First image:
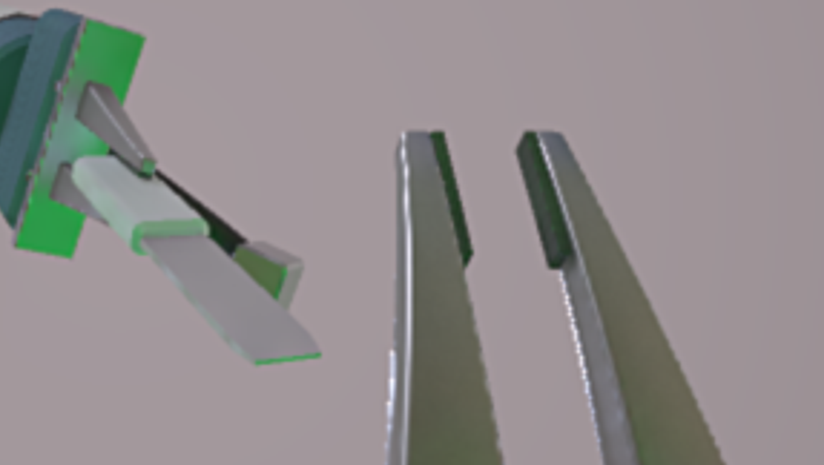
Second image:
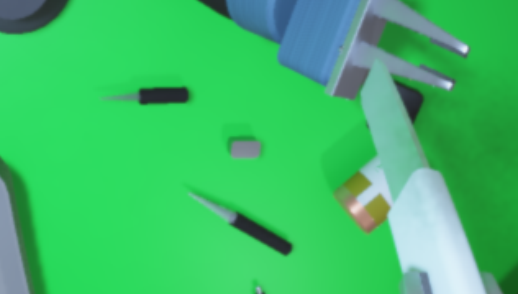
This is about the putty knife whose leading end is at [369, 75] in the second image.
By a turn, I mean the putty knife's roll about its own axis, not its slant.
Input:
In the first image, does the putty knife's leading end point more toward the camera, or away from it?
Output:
toward

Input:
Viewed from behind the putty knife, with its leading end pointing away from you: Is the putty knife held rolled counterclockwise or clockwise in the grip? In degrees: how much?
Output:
clockwise, 15°
